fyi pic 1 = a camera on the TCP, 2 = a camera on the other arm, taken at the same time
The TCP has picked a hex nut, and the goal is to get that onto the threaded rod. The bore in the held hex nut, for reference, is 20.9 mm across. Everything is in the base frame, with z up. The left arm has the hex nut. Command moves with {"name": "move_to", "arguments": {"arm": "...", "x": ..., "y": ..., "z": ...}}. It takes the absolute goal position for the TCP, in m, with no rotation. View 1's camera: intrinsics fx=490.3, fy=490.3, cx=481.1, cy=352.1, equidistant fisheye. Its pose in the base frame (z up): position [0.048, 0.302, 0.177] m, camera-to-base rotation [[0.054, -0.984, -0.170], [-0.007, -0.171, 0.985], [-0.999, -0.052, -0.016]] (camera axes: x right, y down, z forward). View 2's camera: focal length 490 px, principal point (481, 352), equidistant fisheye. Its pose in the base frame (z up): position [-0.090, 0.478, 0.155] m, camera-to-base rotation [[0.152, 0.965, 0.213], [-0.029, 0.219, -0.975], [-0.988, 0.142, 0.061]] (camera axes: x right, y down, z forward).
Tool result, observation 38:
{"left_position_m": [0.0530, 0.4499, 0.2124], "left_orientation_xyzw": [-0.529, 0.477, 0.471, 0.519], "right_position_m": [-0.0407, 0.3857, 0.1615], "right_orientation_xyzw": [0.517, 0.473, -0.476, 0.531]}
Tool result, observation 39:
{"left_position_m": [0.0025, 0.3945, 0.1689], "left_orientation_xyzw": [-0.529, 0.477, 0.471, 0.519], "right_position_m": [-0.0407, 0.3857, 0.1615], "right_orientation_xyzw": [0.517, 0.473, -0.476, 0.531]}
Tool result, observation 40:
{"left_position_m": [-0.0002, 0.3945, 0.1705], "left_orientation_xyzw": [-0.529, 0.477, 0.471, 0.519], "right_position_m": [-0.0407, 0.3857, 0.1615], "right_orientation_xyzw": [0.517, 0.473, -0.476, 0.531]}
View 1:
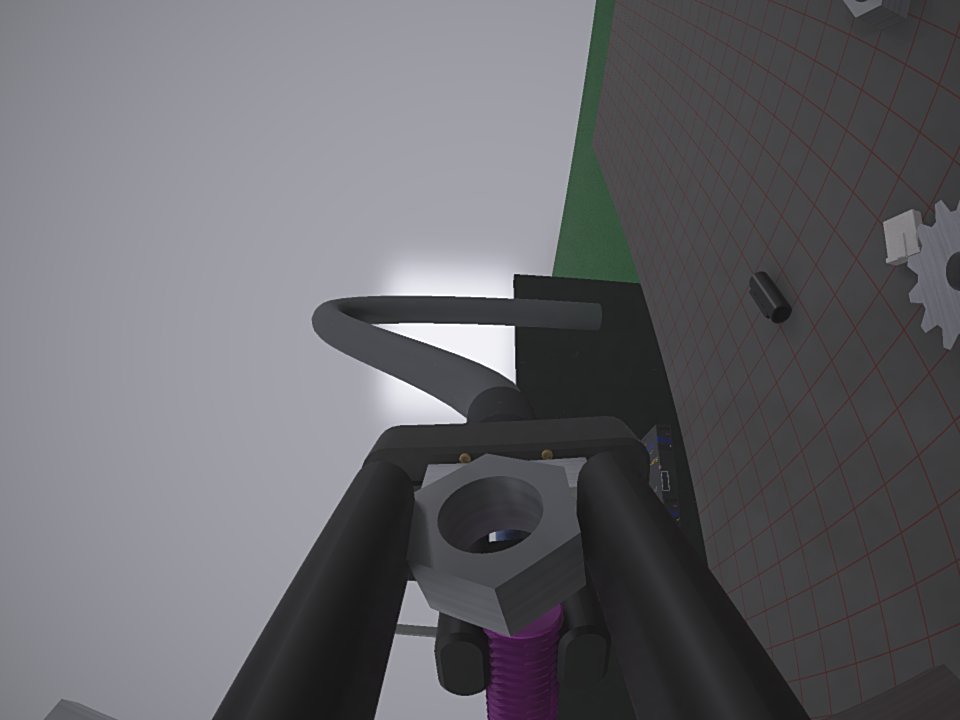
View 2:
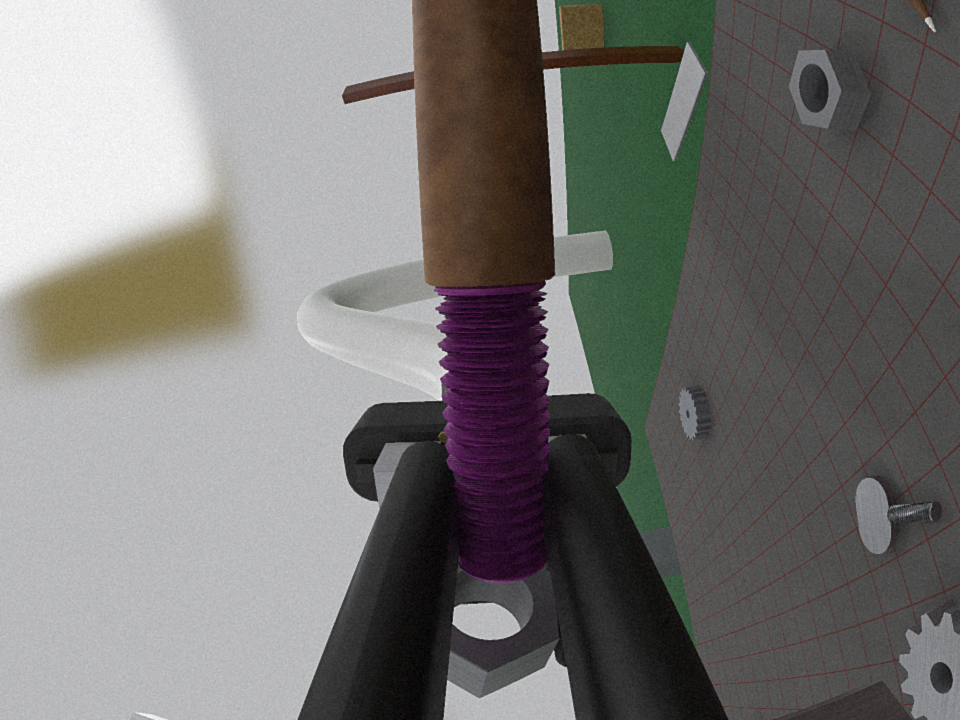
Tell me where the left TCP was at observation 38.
[0.0530, 0.4499, 0.2124]

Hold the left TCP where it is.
{"name": "move_to", "arguments": {"arm": "left", "x": -0.0002, "y": 0.3945, "z": 0.1705}}
